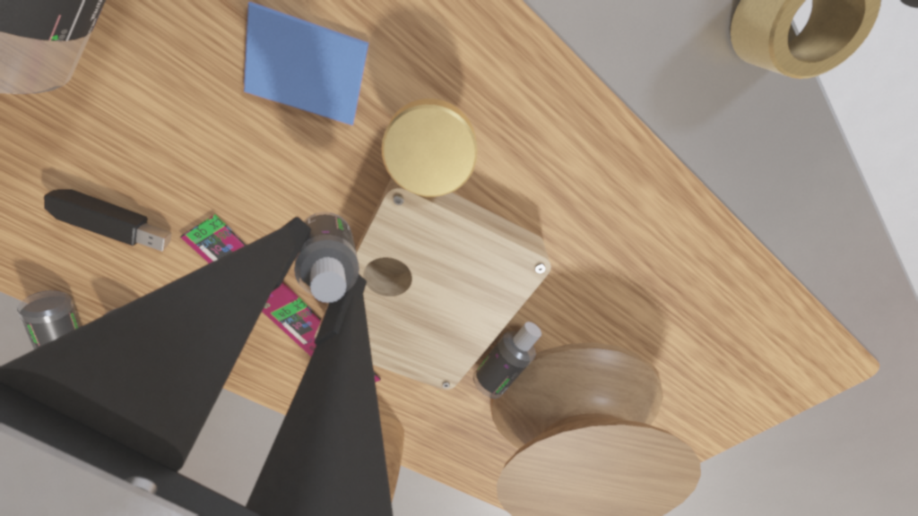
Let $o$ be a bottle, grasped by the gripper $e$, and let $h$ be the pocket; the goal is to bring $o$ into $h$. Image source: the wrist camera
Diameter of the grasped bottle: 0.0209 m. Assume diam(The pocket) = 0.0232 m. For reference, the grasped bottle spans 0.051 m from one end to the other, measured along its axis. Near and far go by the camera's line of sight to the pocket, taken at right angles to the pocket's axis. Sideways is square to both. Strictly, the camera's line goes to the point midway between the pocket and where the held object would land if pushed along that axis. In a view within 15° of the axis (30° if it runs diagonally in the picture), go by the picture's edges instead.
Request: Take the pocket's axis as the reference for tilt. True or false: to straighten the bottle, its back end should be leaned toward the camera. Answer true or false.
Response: false

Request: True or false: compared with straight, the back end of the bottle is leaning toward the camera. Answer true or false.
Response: true

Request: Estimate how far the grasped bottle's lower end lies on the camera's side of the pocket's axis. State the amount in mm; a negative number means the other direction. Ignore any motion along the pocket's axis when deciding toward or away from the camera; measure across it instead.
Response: 19.8

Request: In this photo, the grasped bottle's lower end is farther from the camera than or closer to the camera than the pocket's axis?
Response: Closer

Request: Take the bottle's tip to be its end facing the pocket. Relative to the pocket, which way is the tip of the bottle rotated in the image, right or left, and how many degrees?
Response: Left, 11 degrees

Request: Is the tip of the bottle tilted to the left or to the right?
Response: The tip is tilted to the left.
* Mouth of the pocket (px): (387, 277)
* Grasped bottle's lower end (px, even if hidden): (325, 235)
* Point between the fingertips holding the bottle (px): (325, 256)
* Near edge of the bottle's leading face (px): (329, 215)
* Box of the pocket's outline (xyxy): [363, 257, 412, 296]
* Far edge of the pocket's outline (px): (380, 295)
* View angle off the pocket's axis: 38 degrees
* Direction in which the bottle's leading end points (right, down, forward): [-0.29, -0.36, 0.89]
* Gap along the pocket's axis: 11.6 mm
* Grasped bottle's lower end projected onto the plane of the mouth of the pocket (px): (332, 221)
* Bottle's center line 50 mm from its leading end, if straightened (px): (284, 316)
